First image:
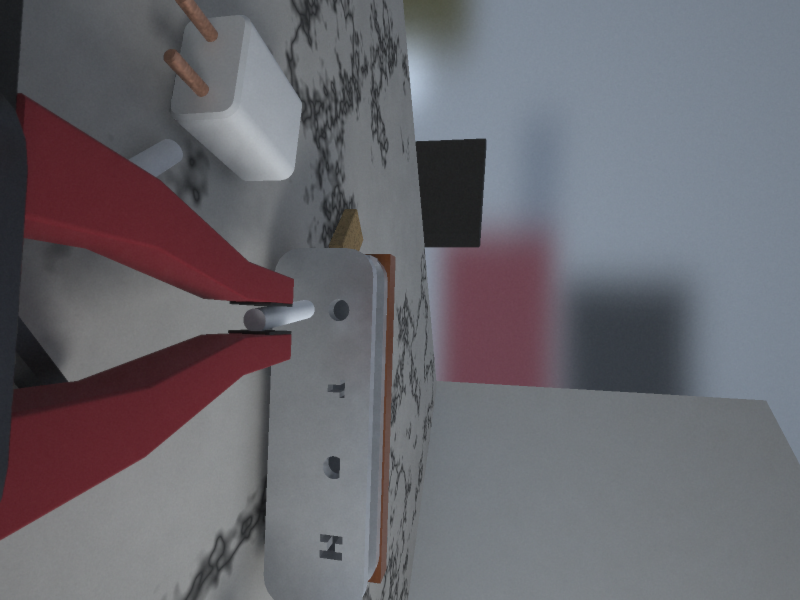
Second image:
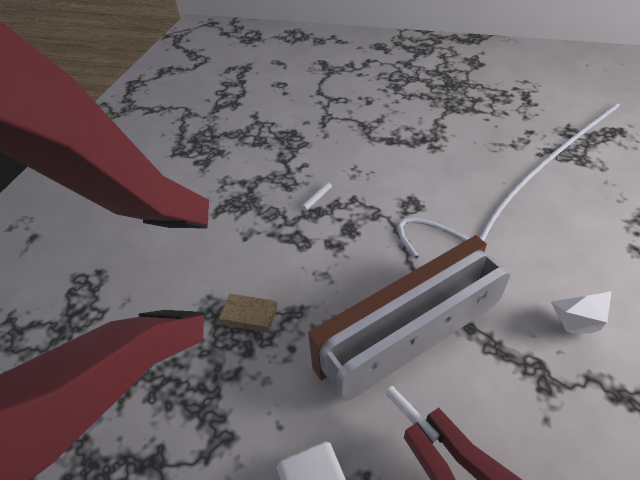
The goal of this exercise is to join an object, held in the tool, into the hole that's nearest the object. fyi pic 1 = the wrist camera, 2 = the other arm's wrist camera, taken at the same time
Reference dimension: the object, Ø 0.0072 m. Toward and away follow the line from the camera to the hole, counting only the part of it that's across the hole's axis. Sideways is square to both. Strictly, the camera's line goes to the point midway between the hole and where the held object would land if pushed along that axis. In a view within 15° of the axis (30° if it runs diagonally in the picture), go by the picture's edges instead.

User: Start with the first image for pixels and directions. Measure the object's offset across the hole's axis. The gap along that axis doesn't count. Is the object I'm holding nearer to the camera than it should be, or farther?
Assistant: It's farther than it should be.

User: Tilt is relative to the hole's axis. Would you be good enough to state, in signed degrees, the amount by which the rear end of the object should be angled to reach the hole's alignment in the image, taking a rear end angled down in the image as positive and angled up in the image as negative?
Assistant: -5°

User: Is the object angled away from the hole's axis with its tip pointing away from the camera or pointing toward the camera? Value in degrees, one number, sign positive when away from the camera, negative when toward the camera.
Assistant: 1

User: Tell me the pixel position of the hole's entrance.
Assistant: [338, 310]

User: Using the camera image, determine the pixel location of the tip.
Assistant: [305, 309]

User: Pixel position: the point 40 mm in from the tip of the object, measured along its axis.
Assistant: [255, 320]

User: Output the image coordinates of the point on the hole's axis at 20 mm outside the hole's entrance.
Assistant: [321, 309]

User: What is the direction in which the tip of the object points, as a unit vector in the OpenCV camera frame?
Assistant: [0.17, -0.06, 0.98]

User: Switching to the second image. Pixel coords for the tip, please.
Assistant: [388, 390]

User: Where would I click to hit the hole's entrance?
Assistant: [374, 366]

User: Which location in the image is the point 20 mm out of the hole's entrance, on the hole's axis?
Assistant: [393, 389]

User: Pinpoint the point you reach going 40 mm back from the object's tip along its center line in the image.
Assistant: [434, 437]

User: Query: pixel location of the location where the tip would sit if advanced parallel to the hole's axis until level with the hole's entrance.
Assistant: [374, 371]

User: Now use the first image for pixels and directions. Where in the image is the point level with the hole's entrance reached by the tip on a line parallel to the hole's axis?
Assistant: [320, 309]

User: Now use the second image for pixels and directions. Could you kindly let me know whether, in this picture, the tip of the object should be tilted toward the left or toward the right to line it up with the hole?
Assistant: The tip should be tilted toward the right.

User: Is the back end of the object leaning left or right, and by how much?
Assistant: Right, 5°
